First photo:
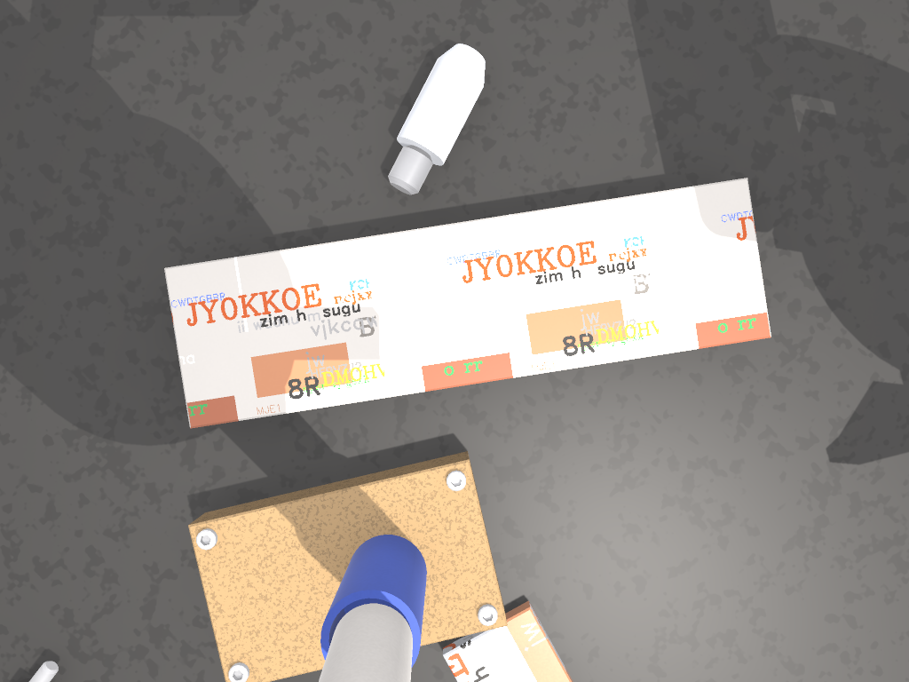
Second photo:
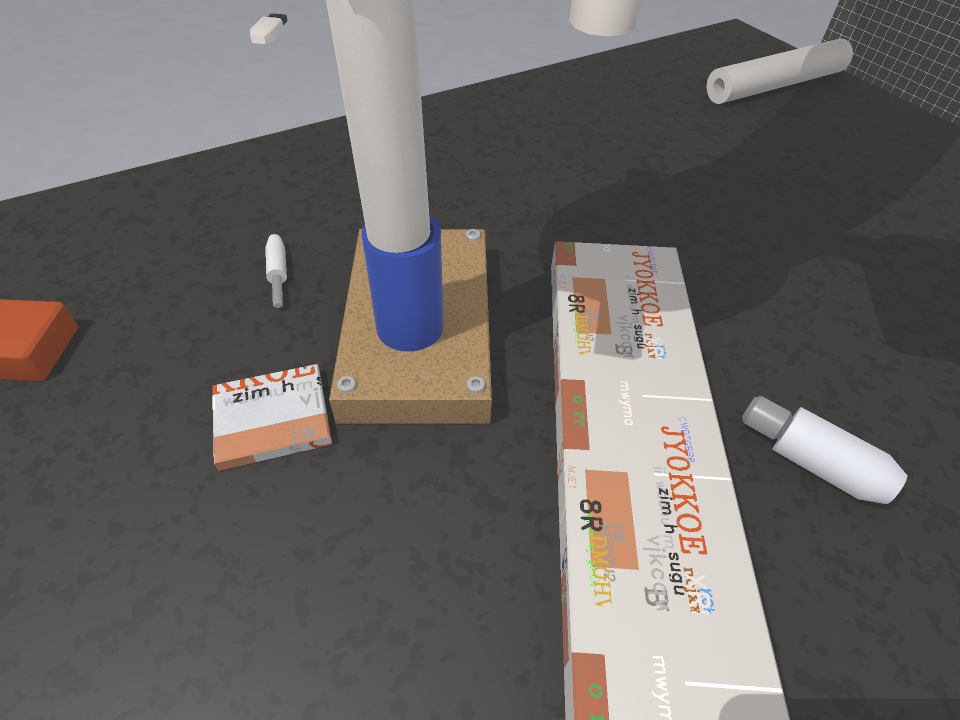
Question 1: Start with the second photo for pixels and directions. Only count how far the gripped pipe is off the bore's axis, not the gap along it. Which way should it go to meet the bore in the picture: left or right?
Right

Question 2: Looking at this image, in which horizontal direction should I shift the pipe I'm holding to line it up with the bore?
To the right.
